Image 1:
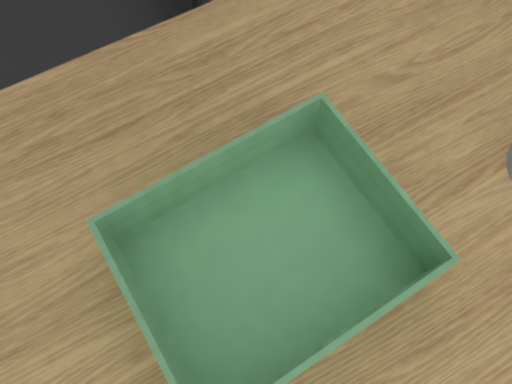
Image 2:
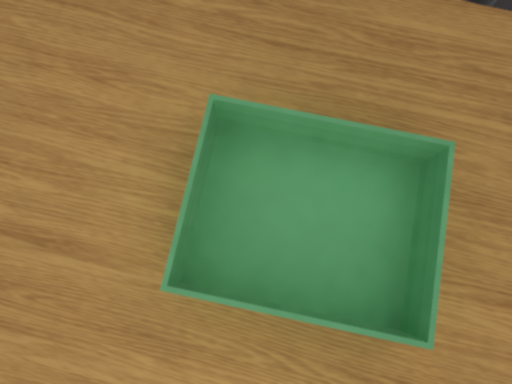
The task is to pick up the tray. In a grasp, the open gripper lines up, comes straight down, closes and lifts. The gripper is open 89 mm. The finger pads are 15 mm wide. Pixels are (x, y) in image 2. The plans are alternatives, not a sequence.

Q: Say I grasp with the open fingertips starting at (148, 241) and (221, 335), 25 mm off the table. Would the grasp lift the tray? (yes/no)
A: no

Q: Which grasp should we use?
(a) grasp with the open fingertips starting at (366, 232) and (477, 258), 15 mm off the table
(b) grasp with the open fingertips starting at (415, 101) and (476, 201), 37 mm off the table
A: (a)

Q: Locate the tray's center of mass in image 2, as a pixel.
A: (307, 219)

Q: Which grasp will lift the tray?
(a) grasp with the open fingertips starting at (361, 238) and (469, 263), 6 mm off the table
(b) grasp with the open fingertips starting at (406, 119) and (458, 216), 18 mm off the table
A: (a)

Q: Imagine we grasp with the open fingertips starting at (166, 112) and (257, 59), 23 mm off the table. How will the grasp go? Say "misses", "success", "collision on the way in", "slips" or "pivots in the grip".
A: misses

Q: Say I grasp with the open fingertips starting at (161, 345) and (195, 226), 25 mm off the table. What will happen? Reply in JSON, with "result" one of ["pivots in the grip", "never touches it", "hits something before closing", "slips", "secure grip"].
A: {"result": "hits something before closing"}
